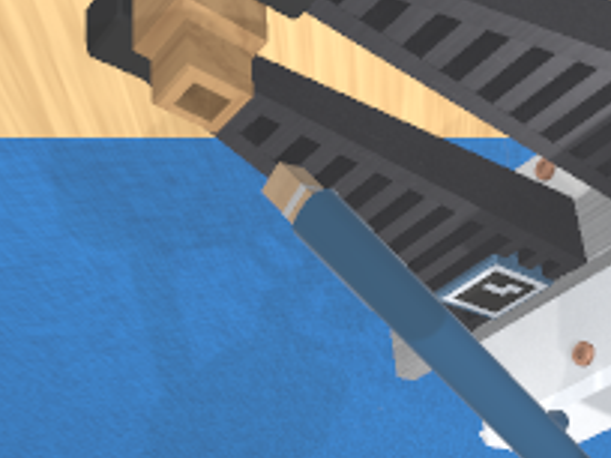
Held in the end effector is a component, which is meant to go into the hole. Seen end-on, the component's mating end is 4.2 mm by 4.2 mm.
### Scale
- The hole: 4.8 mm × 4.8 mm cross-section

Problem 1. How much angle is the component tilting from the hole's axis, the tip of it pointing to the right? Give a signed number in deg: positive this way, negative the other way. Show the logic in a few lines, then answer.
Tip at (281, 178)
30 mm back along its center line: (454, 354)
If it were straight, that would be at (294, 413)
The difference has a component of 160.7 px to the right
At about 9.37 px/mm, that's 160.7 / 9.37 = 17.2 mm
Its back end leans asin(17.2 / 30) = 35° that way, so its tip points to the left
=> -35
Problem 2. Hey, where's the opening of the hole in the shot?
(202, 102)
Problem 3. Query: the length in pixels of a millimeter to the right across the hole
9.0
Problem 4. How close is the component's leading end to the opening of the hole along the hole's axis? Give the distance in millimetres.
11.9 mm
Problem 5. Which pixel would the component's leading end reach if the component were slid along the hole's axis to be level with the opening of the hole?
(277, 96)
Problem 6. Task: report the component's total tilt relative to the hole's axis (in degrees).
36
